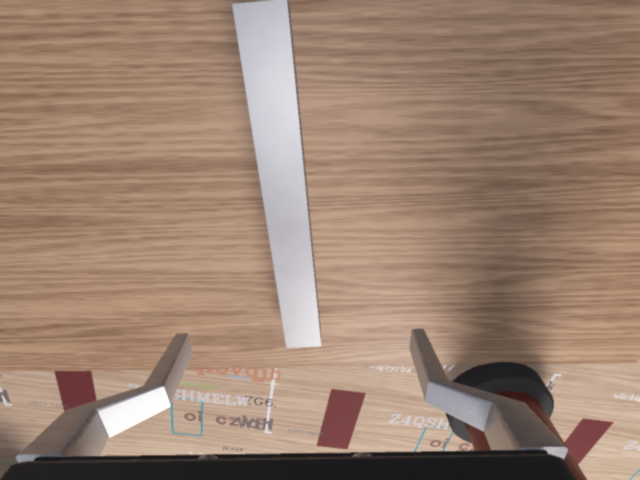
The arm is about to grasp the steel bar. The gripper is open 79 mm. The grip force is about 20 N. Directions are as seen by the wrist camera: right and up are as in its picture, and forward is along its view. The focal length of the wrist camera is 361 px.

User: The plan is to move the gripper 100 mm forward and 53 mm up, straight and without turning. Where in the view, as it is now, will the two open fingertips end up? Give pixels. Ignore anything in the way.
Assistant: (247, 216) and (371, 213)

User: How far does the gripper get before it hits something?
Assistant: All the way
